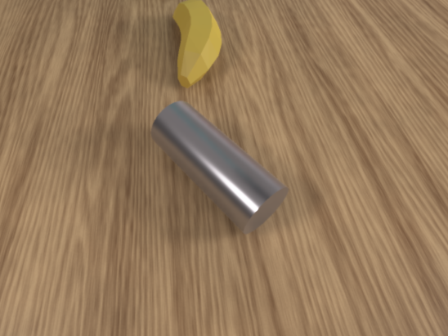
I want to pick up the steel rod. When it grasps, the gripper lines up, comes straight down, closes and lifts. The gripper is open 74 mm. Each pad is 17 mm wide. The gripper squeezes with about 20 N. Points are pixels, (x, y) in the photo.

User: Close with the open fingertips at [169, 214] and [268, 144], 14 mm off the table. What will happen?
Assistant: It's held firmly, and lifts cleanly.
